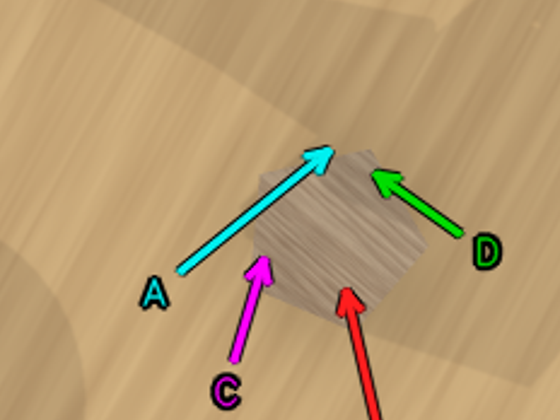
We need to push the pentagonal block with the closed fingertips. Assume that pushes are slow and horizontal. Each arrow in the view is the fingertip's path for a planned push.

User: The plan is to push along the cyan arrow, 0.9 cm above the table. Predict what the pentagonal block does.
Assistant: It slides, and turns clockwise by about 35° (seen from above).
